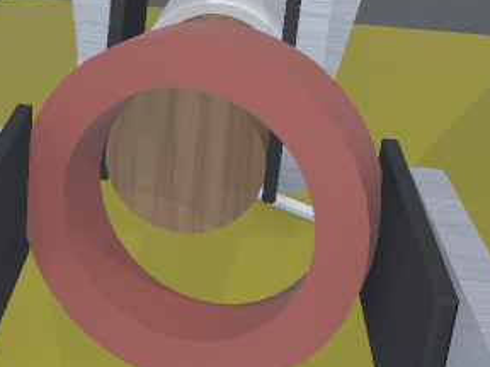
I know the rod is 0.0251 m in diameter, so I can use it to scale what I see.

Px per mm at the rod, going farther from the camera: 5.8
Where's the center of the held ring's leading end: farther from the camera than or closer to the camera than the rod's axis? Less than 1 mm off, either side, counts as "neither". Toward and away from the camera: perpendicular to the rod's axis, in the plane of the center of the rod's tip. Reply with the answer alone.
Closer
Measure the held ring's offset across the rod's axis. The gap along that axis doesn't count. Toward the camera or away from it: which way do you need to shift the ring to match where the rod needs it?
Away
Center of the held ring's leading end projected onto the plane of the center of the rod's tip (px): (219, 160)
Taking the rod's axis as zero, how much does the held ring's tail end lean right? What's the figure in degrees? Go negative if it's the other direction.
-13
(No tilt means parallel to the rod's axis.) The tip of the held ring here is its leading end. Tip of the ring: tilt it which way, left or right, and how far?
13° to the left
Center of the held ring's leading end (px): (212, 189)
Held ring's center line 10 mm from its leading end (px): (188, 212)
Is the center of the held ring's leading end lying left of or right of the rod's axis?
Right
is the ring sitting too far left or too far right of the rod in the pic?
too far right
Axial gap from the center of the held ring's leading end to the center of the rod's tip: 10 mm
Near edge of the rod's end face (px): (206, 89)
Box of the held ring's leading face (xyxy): [60, 21, 384, 345]
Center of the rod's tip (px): (184, 161)
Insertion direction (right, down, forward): [0.17, -0.34, 0.92]
